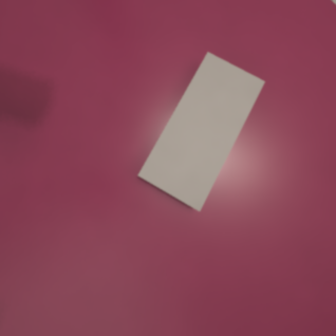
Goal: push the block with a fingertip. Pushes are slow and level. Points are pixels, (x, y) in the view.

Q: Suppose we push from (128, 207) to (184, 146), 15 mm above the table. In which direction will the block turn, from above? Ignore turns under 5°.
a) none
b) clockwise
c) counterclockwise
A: a
